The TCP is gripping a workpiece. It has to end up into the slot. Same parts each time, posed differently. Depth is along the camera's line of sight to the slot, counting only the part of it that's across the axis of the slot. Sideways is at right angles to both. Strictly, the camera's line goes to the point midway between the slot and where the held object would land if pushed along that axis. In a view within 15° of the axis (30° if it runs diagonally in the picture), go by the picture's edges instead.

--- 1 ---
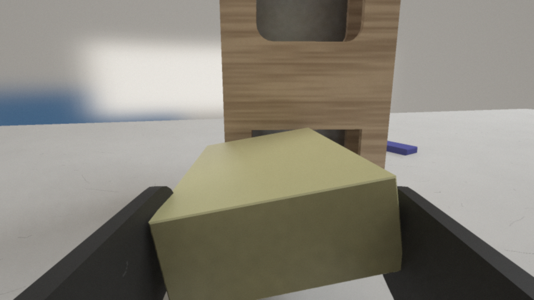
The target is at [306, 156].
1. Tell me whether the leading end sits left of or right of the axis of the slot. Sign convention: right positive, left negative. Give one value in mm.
-19
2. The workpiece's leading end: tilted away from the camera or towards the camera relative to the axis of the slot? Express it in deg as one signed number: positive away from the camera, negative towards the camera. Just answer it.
2.3
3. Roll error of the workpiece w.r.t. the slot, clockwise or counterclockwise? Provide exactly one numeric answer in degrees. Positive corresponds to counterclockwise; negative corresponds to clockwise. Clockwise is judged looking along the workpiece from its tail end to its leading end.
9.4

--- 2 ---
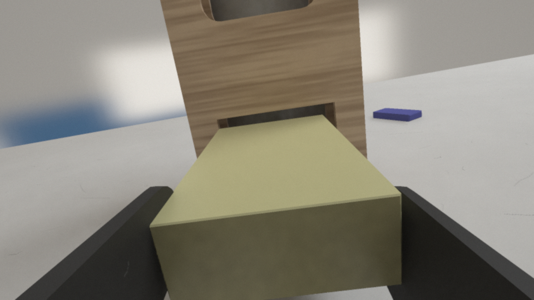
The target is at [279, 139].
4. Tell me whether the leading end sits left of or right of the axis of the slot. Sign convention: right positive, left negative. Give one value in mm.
-3
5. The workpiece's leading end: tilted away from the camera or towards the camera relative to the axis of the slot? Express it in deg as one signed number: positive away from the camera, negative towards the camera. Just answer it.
0.0
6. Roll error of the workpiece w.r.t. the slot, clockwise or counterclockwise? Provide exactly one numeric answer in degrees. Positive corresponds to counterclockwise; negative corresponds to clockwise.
-0.5

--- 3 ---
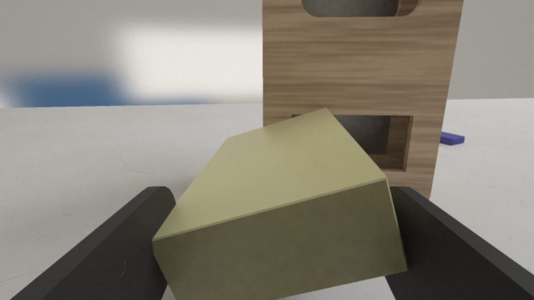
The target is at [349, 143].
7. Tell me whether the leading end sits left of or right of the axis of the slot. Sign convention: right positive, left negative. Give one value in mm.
-26
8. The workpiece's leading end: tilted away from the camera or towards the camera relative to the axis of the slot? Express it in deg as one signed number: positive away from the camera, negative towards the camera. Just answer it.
0.0
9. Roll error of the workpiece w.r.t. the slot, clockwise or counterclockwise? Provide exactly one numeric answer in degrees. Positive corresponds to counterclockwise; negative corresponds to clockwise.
18.1

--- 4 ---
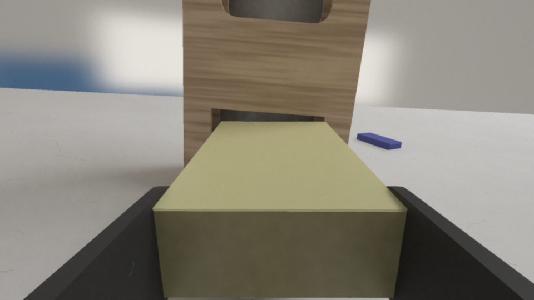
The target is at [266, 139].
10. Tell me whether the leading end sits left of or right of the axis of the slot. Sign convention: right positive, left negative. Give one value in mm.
3
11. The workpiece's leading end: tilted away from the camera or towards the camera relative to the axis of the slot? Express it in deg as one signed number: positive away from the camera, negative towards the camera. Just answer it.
0.0
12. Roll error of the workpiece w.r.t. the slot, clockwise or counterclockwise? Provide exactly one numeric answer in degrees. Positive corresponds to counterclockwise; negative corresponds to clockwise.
4.2

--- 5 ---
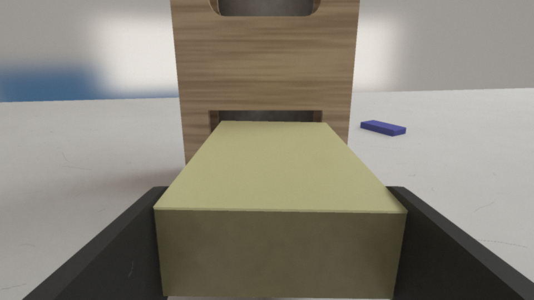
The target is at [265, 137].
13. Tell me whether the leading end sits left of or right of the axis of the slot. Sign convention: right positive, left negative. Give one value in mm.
3
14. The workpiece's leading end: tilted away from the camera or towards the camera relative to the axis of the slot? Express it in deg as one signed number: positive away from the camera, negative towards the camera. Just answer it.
1.4
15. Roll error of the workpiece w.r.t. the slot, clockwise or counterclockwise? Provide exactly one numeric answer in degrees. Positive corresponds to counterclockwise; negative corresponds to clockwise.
-1.0
